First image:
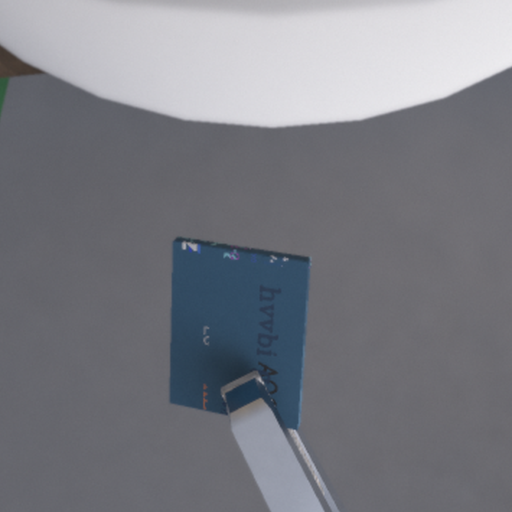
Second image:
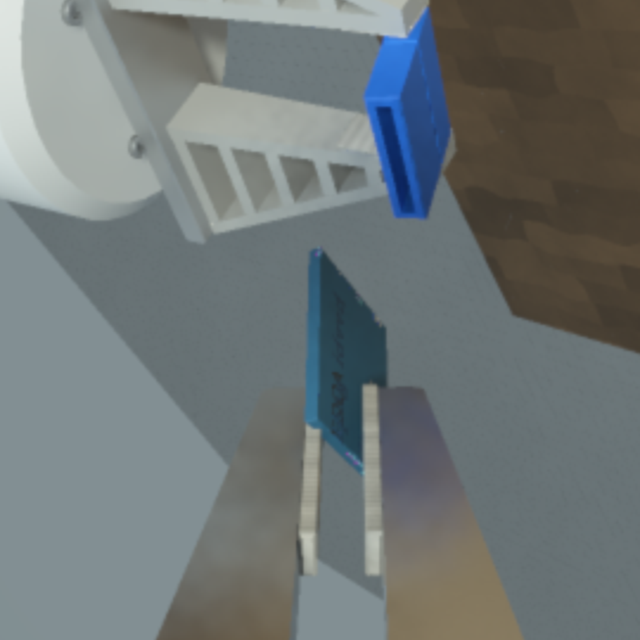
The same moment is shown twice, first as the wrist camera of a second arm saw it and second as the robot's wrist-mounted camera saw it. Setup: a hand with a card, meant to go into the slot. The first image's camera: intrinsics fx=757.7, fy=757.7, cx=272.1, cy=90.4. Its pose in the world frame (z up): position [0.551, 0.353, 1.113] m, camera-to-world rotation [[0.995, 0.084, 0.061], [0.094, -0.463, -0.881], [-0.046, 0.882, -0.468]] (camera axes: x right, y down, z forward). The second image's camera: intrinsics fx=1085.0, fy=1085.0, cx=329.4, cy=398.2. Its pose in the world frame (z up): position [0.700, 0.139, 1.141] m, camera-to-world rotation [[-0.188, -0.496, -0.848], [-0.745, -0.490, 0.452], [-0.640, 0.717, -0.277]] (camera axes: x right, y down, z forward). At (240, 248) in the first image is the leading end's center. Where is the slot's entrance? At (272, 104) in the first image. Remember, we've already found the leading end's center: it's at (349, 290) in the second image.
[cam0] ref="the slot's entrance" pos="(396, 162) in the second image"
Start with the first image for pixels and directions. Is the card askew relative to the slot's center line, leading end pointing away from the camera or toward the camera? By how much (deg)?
toward, 14 degrees

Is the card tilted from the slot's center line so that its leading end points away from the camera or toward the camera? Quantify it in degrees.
toward, 14 degrees

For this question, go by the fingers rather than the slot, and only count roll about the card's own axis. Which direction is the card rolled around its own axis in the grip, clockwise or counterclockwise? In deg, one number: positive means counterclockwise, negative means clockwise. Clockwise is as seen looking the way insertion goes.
26

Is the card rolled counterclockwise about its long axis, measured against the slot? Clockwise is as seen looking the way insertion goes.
yes

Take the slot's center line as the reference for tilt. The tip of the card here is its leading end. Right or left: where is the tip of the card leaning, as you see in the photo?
right

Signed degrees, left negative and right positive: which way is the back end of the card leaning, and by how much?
-3°

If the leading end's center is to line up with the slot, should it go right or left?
right

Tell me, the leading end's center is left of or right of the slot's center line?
left

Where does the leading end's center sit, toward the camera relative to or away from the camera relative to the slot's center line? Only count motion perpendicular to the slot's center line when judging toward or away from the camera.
toward

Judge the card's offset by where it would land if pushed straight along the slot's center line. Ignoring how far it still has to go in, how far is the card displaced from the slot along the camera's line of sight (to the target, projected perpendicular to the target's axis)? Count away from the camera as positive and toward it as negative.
-3 mm

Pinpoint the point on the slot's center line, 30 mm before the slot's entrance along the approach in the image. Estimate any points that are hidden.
(272, 276)

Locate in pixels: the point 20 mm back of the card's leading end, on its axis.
(236, 353)

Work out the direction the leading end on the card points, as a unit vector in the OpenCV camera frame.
[0.05, -0.97, -0.22]

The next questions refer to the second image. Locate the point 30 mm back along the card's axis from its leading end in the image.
(349, 446)

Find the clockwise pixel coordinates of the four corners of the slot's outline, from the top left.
(375, 106), (391, 106), (416, 213), (401, 213)

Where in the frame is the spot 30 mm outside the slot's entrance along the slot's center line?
(355, 296)

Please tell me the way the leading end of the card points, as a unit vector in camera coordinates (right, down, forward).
[0.01, -0.84, 0.54]

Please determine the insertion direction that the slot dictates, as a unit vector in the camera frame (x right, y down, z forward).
[0.25, -0.82, 0.52]

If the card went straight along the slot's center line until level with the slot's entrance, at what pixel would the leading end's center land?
(382, 185)

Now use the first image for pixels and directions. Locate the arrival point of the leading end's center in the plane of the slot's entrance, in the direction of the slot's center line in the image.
(241, 104)

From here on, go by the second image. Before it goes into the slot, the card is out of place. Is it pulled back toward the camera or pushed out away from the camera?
Pushed out

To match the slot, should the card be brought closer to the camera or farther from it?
Closer
